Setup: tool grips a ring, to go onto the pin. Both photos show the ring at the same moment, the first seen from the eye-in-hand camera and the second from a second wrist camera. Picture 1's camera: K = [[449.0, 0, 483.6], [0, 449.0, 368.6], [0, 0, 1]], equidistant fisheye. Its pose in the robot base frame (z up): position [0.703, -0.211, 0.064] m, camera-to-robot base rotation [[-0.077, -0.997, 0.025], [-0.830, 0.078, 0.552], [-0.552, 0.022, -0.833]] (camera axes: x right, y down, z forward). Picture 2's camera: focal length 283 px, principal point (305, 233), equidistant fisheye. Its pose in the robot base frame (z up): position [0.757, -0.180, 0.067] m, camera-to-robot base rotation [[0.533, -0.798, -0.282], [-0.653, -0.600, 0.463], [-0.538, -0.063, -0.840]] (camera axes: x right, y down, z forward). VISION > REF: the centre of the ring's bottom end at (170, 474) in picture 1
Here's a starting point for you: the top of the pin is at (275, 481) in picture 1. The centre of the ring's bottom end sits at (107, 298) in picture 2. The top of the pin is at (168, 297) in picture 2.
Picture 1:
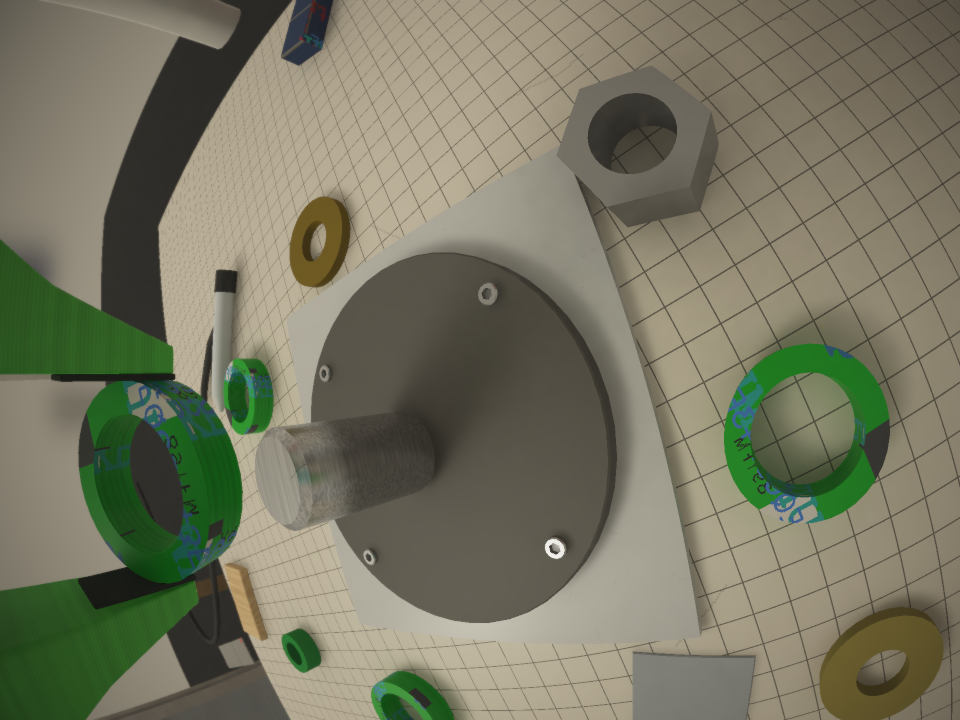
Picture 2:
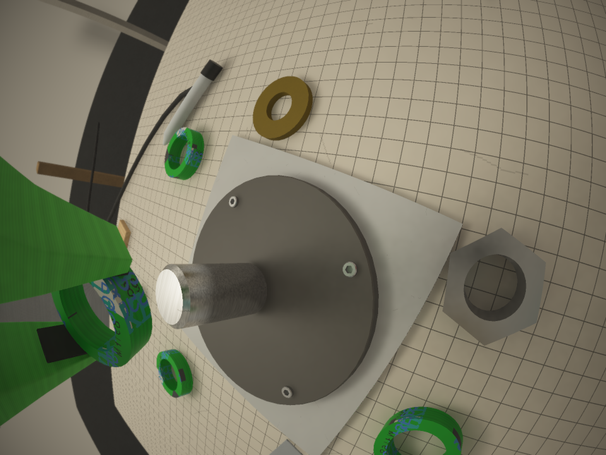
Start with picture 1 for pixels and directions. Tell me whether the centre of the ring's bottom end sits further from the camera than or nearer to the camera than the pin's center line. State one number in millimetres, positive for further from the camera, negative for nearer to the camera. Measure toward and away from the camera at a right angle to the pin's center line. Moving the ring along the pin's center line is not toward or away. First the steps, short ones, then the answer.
Picture 1: leading end at (170, 474), pin at (275, 481)
Picture 2: leading end at (107, 298), pin at (168, 297)
Let g be the gap along the axis, d the offset away from picture 1's camera, and s the offset downward in picture 1
s ≈ -5.2 mm
In picture 1 it looks 21.2 mm out along the axis: 0.88 g + 0.47 d + 0.01 s = 21.2
In picture 2 it looks -1.1 mm across the axis (down is positive): -0.63 d + 0.78 s = -1.1
Solving: g = 26.7 mm, d = -4.7 mm
Answer: -4.7
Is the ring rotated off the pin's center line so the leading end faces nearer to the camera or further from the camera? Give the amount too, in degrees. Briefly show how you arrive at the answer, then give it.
If it were straight, the ring would be seen about 75° from end-on
It's seen about 46° from end-on
Its back end leans 75 - 46 = 29° nearer to the camera, so its leading end points further from the camera
Answer: 29° further
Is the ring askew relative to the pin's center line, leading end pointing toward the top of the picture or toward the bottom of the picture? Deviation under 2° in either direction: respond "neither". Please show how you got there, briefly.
Leading end at (170, 474)
10 mm back along its center line: (135, 485)
If it were straight, that would be at (123, 481)
The difference has a component of 6.0 px toward the bottom of the picture
At about 5.56 px/mm, that's 6.0 / 5.56 = 1.1 mm
Its back end leans asin(1.1 / 10) = 6° that way, so its leading end points toward the top of the picture
Answer: up
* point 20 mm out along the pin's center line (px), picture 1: (197, 496)
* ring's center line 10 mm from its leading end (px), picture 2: (85, 312)
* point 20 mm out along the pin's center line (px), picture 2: (119, 300)
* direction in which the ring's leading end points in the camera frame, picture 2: [0.16, -0.26, 0.95]
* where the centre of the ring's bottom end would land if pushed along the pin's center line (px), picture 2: (176, 293)
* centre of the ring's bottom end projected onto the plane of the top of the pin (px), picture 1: (280, 457)
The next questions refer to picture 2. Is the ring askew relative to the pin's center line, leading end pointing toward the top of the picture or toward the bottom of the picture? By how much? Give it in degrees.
23° up
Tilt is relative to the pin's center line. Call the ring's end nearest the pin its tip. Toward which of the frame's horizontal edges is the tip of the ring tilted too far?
Toward the top edge
